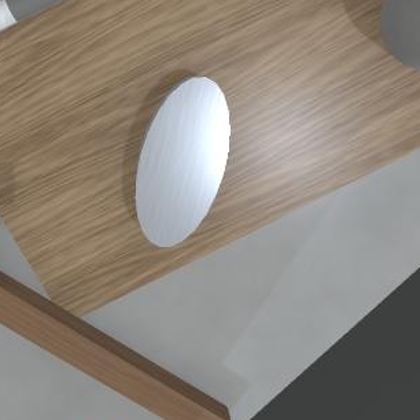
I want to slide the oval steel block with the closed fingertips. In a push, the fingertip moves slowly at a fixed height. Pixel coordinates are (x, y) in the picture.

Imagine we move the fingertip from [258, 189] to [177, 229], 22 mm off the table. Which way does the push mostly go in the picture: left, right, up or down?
left

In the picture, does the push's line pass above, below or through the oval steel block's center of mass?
Below it

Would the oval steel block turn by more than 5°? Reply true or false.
true
